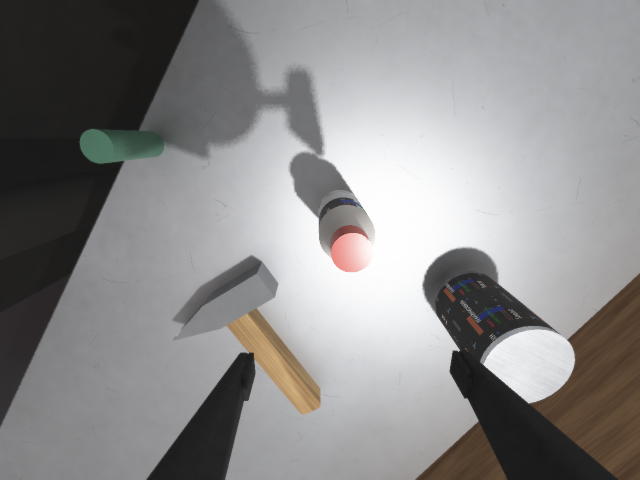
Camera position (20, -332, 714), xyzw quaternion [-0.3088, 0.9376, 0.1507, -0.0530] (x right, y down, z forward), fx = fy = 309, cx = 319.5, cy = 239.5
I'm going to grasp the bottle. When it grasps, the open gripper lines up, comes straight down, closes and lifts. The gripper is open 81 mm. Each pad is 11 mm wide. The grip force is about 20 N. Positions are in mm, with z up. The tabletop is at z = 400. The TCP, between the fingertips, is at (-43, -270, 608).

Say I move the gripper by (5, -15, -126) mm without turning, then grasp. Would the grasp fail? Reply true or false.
false

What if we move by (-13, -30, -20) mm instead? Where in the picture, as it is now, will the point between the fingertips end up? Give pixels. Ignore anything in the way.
(410, 301)

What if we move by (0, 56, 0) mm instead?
(277, 442)

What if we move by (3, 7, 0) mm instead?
(336, 369)

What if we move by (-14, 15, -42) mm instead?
(348, 340)

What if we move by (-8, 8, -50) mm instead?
(346, 318)

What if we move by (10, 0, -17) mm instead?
(332, 325)

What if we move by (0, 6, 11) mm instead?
(347, 391)

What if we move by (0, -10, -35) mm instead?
(357, 301)
